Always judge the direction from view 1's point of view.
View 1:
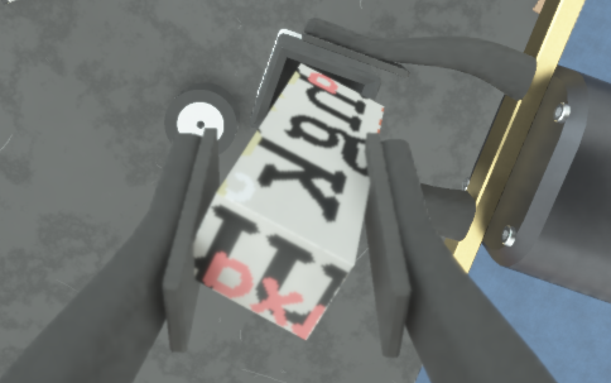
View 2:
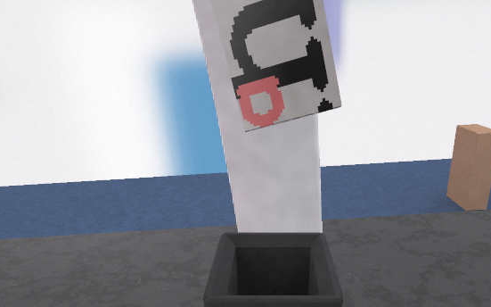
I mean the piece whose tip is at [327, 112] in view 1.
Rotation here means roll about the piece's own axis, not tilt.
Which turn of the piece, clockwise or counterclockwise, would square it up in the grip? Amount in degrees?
23° counterclockwise
